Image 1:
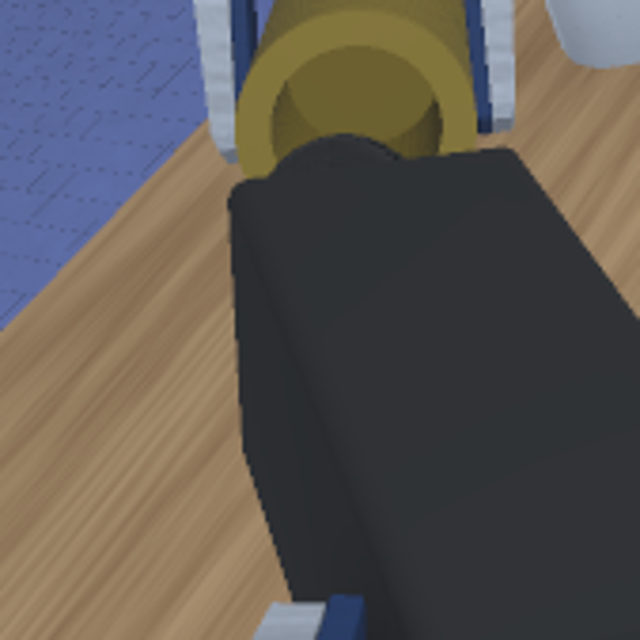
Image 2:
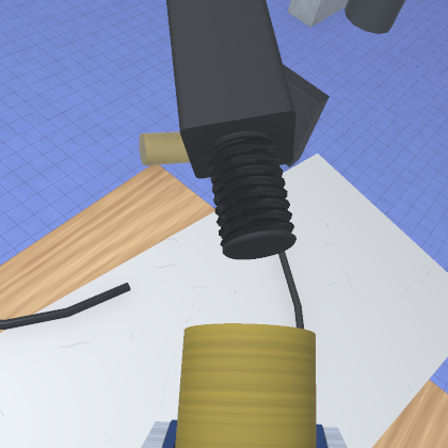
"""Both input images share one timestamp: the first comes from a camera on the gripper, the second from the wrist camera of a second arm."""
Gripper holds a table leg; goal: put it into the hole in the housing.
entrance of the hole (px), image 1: [356, 128]
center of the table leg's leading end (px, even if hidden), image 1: [337, 212]
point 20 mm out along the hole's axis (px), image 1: [349, 191]
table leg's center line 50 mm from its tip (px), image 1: [455, 445]
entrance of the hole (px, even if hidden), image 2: [249, 333]
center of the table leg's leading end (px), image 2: [259, 248]
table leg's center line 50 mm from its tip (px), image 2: [223, 50]
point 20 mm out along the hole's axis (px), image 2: [253, 232]
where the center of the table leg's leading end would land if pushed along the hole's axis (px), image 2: [257, 335]
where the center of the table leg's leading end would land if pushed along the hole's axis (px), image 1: [345, 156]
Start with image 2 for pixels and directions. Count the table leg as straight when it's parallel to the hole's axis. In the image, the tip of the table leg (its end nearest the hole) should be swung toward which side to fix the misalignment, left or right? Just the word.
left
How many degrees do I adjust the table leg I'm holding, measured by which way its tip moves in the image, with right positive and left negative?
-11.5°
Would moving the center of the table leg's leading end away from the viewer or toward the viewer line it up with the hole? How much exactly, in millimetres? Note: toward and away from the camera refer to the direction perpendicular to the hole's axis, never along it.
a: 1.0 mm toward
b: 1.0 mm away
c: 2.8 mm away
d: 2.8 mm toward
d
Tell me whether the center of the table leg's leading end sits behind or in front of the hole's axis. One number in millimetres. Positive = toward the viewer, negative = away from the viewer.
-2.8
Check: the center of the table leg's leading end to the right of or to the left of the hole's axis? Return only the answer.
right
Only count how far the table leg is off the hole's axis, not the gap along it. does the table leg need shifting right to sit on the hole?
no
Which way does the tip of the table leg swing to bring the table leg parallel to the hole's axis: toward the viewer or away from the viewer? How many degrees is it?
away, 0.8°
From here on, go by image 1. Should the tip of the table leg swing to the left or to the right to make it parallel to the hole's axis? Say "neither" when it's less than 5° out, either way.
right
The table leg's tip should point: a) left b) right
b
